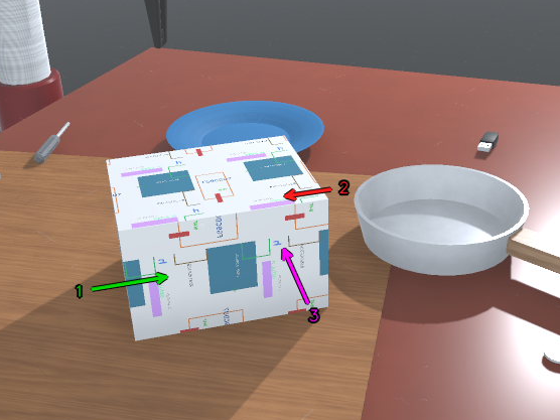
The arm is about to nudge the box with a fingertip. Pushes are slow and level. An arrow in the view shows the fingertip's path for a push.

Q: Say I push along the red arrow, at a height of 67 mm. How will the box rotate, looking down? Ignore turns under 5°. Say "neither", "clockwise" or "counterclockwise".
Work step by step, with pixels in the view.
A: The push goes from (330, 189) to (286, 196).
In the view, it goes mostly left.
The center of mass is at (214, 231). Projected to the push's height, it's at (212, 207).
The push's line passes through the center of mass.
Pushing left, through the center of mass, slides it with almost no turn.
Answer: neither
